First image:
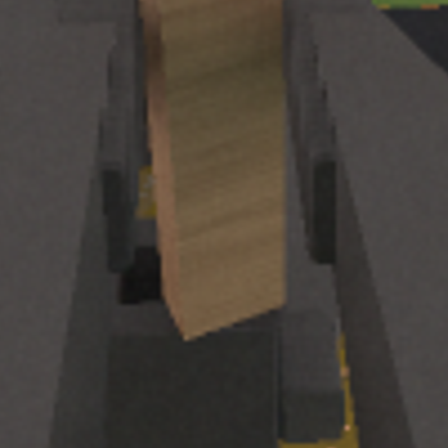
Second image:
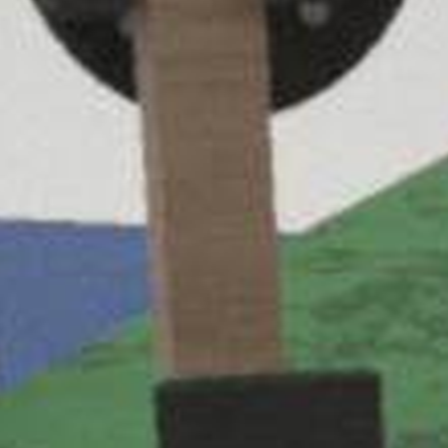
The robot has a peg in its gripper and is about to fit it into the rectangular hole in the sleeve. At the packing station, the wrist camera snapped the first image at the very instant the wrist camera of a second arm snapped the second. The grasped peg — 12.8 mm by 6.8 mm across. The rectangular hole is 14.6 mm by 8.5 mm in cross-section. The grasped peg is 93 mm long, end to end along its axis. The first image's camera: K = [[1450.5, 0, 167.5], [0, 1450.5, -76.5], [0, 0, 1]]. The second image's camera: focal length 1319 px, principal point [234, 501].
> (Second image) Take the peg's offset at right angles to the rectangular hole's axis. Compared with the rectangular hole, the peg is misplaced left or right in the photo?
Left
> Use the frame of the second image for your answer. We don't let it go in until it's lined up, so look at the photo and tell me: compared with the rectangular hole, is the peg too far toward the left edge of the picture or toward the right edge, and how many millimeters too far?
Toward the left edge, 5 mm
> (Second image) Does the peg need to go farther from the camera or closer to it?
Closer to the camera, by 5 mm.
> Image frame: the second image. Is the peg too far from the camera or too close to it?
Too far from the camera, by 5 mm.
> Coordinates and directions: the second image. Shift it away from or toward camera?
Toward
